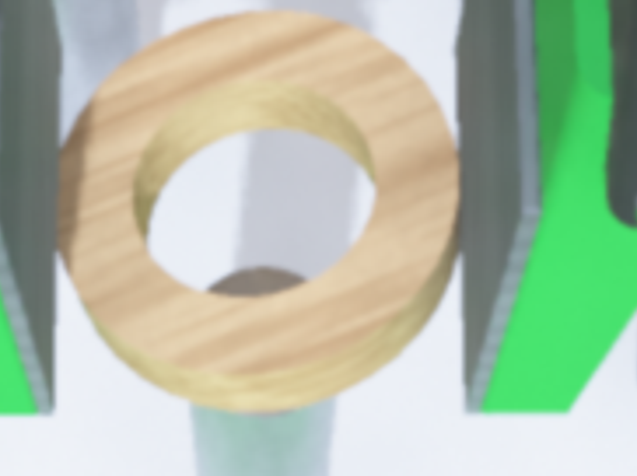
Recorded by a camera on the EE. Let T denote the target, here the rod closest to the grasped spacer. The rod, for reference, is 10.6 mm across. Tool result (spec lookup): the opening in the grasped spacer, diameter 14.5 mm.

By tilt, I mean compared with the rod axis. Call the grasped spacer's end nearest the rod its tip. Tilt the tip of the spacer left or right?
Left

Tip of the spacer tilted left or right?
Right

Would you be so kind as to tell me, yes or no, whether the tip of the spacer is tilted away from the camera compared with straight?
No

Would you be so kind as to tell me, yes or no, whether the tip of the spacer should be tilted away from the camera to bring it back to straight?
Yes

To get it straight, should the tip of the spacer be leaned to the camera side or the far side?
Lean it 5° to the far side.

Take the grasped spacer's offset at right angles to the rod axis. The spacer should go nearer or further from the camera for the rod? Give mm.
Nearer, 4 mm.

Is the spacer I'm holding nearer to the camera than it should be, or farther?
It's farther than it should be.
